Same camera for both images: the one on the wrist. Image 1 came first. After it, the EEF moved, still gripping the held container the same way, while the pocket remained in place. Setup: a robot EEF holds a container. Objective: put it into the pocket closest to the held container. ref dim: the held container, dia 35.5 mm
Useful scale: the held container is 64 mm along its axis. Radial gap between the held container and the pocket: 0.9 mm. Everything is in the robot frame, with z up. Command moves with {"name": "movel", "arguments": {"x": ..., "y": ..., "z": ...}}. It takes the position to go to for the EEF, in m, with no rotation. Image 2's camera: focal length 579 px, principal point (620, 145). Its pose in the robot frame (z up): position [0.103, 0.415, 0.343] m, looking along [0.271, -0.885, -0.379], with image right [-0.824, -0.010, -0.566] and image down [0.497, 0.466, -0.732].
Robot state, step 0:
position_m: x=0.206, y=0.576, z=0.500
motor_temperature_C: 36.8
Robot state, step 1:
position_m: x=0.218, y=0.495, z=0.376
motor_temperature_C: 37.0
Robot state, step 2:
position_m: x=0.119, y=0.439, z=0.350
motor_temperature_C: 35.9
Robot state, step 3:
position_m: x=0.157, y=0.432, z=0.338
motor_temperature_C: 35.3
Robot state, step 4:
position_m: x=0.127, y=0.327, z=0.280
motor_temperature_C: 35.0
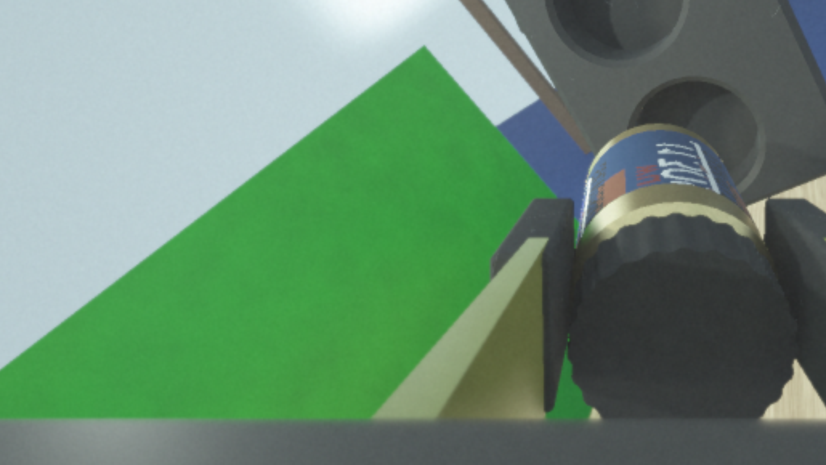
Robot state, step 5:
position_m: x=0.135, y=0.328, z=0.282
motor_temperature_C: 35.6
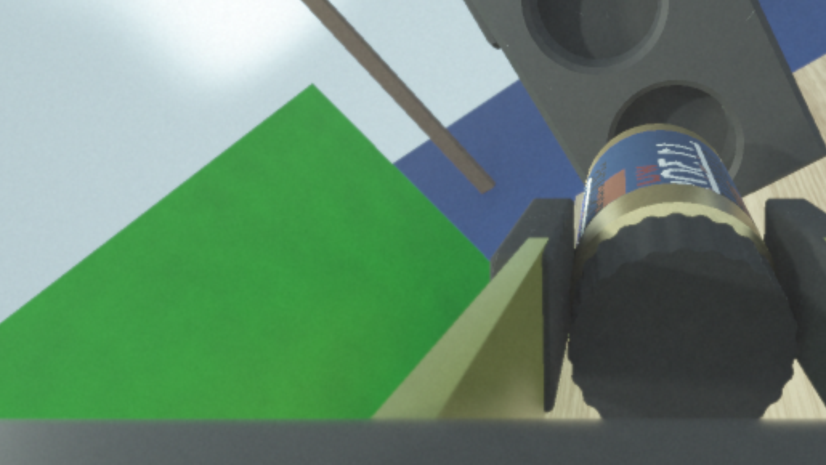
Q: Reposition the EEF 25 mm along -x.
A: {"name": "movel", "arguments": {"x": 0.110, "y": 0.328, "z": 0.282}}
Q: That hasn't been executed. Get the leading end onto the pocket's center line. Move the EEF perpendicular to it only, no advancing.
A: {"name": "movel", "arguments": {"x": 0.128, "y": 0.328, "z": 0.280}}
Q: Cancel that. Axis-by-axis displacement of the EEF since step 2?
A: x=0.016, y=-0.111, z=-0.068
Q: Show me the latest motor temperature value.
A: 35.6 C
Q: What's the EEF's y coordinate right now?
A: 0.328 m
